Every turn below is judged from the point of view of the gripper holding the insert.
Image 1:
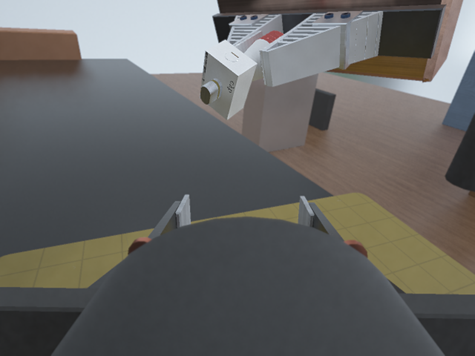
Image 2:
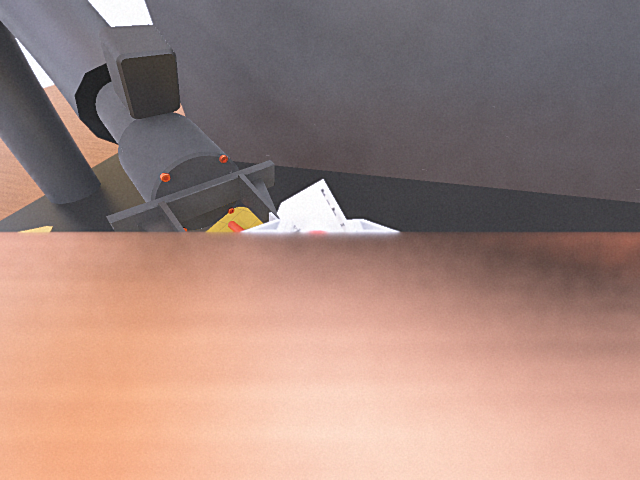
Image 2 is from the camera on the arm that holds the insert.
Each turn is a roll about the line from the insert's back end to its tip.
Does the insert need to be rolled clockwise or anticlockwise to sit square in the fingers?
Clockwise

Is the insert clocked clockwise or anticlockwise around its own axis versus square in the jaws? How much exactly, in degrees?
Anticlockwise, 30°
